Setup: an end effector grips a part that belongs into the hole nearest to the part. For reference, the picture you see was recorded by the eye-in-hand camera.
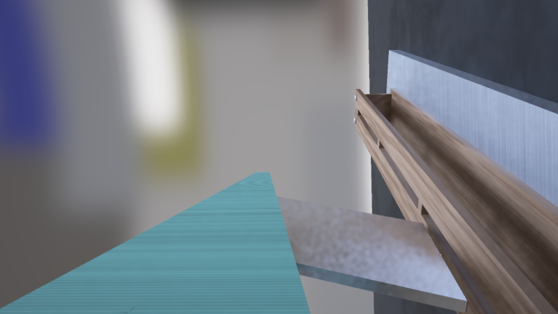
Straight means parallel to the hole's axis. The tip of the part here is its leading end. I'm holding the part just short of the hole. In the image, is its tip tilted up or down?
Down
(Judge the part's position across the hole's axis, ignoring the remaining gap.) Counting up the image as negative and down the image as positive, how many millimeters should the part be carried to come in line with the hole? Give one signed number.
+3.9 mm
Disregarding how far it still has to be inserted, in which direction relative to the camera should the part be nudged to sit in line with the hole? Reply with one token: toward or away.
away
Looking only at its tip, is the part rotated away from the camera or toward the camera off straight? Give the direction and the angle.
Toward the camera, 8°
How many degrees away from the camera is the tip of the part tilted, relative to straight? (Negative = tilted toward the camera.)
-8°
